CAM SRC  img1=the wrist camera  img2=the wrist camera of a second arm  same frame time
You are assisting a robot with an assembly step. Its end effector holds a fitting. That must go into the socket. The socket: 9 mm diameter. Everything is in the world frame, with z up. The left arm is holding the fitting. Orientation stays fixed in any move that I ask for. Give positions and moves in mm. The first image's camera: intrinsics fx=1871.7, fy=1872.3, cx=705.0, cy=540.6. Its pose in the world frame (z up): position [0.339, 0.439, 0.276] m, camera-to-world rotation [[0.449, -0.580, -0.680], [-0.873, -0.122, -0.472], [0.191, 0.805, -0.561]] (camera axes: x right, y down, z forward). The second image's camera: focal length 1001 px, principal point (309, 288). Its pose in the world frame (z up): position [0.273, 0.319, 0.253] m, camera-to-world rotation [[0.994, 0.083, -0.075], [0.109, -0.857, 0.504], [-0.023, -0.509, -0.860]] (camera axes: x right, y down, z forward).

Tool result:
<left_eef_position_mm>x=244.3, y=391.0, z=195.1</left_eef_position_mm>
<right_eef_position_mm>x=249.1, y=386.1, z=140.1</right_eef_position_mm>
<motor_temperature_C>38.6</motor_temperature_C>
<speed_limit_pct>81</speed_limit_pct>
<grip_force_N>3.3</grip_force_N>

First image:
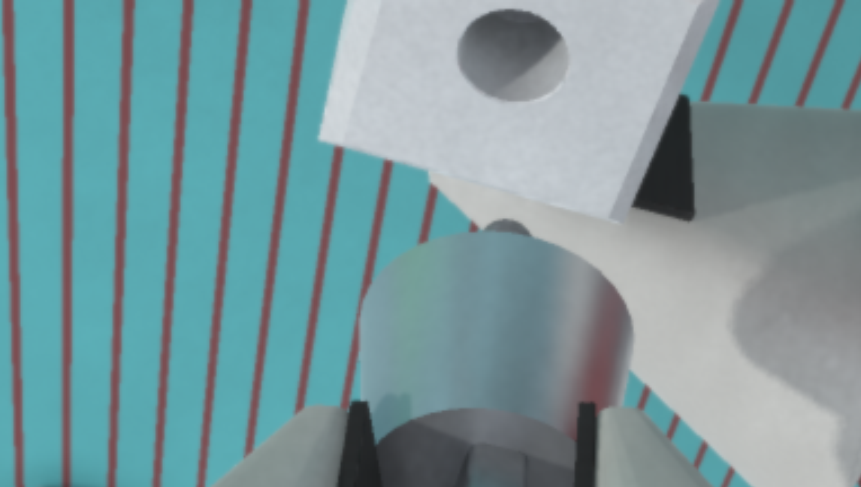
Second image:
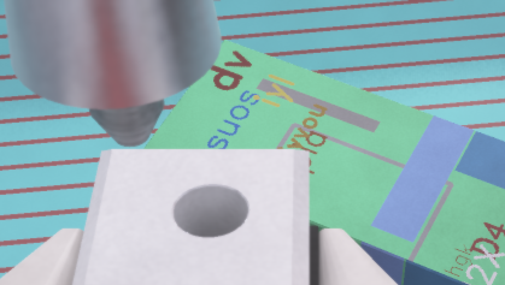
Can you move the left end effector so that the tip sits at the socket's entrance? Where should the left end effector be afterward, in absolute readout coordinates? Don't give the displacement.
x=251.4, y=391.4, z=181.6
